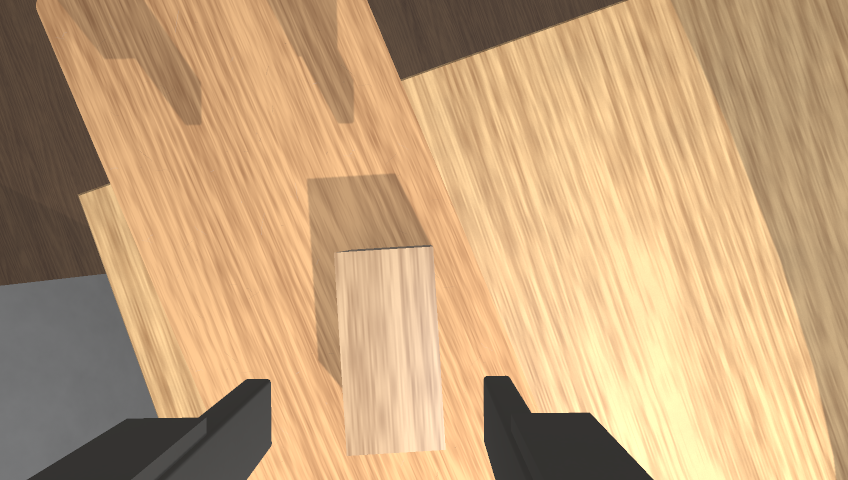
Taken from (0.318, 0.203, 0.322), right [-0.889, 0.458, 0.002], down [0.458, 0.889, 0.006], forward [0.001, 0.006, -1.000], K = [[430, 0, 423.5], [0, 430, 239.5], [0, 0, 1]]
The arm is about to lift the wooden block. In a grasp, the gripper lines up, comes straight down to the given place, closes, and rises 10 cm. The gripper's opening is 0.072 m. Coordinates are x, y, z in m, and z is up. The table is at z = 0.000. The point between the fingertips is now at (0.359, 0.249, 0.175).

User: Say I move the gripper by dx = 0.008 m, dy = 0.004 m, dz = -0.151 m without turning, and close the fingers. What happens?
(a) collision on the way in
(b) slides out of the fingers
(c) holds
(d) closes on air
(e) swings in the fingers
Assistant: c

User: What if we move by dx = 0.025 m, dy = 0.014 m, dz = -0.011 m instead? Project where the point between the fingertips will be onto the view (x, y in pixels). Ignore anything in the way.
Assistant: (339, 462)

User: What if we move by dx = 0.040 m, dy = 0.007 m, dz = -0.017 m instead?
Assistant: (298, 456)
